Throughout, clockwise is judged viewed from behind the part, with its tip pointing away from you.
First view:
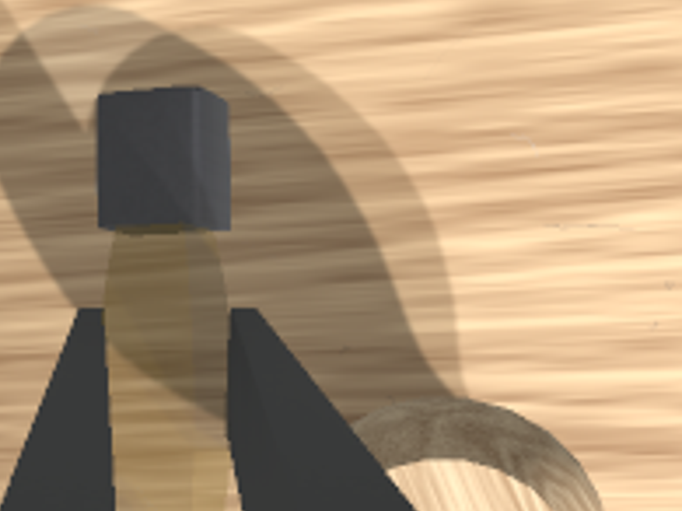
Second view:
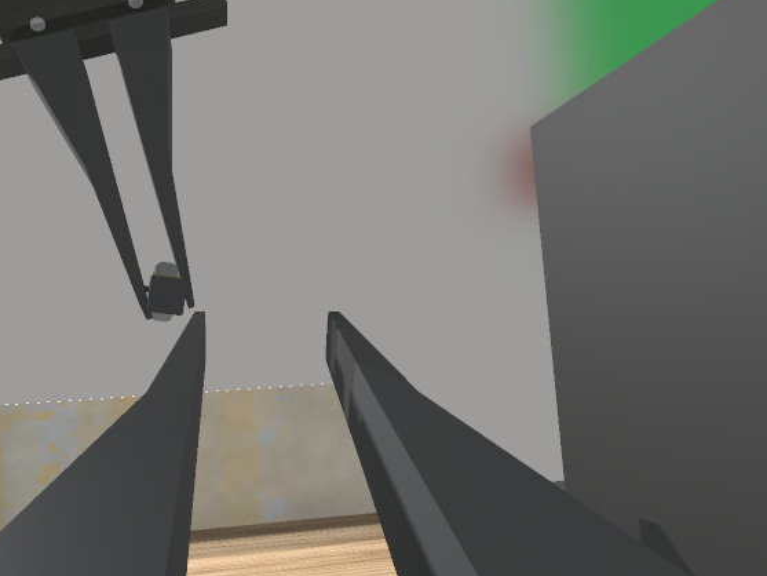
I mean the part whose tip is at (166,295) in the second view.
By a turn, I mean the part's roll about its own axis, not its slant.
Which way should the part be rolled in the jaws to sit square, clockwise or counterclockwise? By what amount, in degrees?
22° clockwise
